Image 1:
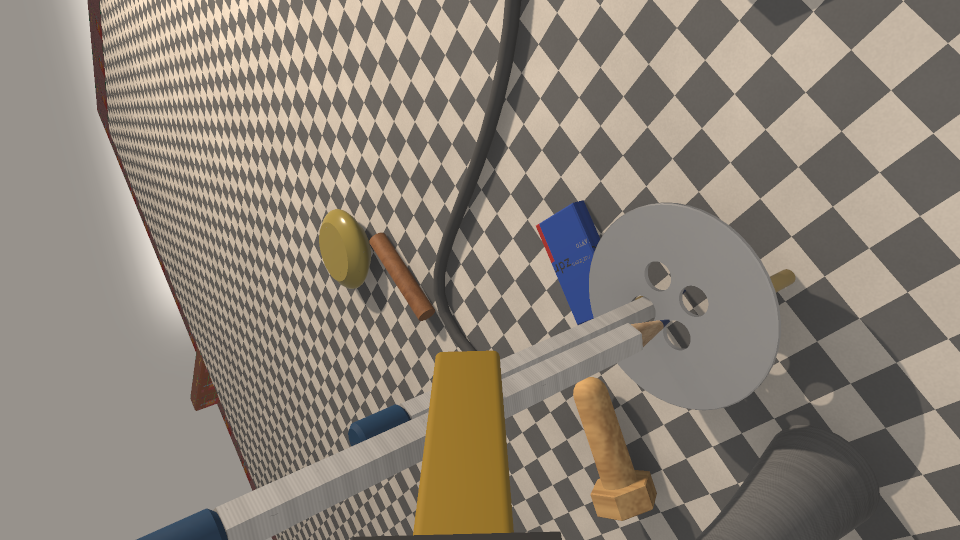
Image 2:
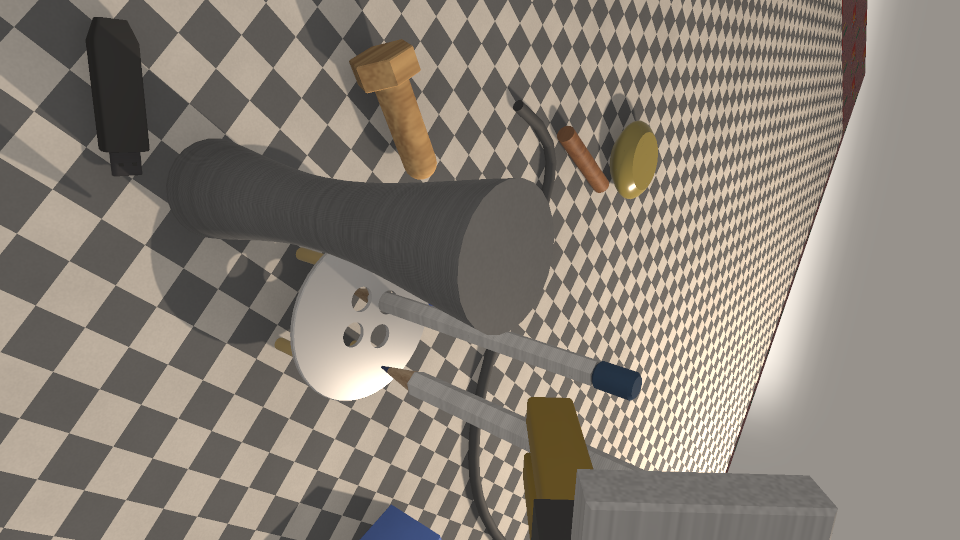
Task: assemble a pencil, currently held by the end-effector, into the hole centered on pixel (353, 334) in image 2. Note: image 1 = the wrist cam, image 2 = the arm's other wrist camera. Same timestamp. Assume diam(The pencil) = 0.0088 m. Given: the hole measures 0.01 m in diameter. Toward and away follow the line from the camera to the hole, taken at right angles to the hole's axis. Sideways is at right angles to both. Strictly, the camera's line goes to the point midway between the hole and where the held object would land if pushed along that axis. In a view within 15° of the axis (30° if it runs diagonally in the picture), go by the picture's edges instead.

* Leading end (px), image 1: (668, 320)
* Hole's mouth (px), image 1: (693, 301)
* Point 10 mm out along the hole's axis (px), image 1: (674, 310)
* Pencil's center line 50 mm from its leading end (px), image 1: (538, 382)
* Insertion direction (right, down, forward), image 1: [0.77, -0.24, 0.59]
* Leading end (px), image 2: (381, 366)
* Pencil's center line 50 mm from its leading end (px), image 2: (493, 418)
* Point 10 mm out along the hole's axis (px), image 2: (370, 342)
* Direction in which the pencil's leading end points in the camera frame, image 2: [-0.77, -0.22, 0.60]
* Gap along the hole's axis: 23.7 mm
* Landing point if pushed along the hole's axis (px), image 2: (339, 348)
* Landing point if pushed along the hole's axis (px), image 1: (715, 297)

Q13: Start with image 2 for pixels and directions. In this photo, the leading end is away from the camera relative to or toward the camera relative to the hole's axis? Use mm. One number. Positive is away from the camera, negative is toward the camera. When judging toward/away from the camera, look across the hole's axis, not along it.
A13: -3.7

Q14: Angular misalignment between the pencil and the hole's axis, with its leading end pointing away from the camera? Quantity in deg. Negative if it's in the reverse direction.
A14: -1

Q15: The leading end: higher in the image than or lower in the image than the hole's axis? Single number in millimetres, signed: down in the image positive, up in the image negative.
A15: 6.6

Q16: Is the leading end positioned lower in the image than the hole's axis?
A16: Yes

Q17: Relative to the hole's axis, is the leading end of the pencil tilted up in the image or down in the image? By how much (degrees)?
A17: Up, 1°

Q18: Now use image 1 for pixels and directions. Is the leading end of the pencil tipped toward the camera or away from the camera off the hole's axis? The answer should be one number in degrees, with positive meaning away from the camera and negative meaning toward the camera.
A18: 1

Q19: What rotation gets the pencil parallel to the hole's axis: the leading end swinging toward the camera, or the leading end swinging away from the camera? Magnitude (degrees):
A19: Toward, 1°

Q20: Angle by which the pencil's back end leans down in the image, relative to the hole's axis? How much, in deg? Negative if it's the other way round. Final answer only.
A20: -1
